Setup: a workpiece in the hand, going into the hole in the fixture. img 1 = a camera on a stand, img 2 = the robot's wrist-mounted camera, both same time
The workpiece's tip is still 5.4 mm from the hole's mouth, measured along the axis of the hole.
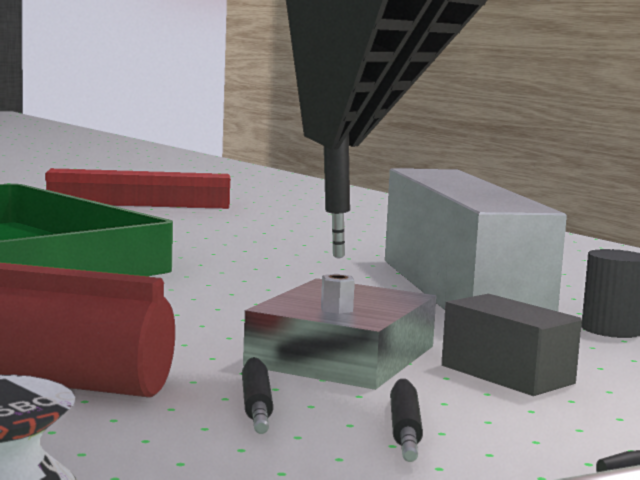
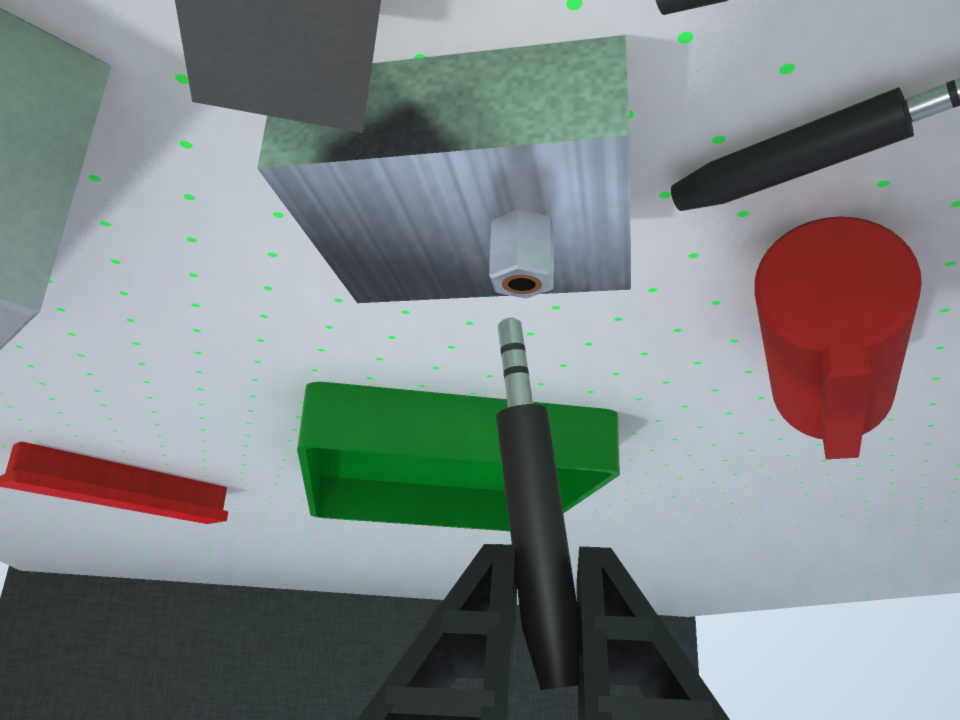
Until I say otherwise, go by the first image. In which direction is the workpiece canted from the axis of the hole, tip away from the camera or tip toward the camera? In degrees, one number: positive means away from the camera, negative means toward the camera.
8

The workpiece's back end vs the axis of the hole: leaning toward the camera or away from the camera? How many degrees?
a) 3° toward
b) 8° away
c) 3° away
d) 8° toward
d

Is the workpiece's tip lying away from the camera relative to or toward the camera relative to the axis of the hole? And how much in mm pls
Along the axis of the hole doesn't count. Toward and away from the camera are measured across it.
2.1 mm away

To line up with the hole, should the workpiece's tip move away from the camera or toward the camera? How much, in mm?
2.1 mm toward

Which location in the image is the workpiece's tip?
(338, 257)

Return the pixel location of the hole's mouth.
(338, 276)

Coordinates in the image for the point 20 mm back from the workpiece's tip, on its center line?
(337, 189)

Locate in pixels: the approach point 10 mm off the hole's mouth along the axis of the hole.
(340, 242)

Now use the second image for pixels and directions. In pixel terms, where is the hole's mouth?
(521, 284)

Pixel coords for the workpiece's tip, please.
(509, 321)

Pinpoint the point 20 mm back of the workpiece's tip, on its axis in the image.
(527, 455)

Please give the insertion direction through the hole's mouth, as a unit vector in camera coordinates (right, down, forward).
[0.04, -0.92, 0.38]

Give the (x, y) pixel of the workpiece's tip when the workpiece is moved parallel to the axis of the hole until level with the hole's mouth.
(509, 288)

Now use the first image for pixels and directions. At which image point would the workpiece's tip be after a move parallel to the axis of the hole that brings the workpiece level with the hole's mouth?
(338, 275)

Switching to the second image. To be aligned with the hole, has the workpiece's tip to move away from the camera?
No
